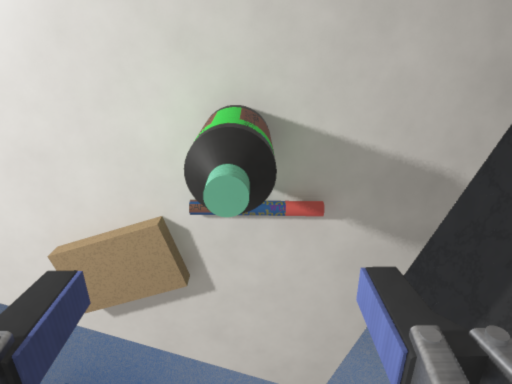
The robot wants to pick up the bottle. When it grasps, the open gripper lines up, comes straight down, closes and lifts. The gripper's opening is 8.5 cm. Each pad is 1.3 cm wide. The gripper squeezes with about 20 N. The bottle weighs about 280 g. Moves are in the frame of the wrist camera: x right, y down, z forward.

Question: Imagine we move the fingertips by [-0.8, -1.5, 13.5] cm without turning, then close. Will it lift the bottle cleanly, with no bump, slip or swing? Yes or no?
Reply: No

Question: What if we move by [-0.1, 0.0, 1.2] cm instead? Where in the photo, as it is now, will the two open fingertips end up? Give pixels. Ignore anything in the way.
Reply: [100, 277] and [343, 274]

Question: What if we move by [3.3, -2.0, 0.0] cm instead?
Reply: [190, 223] and [461, 220]
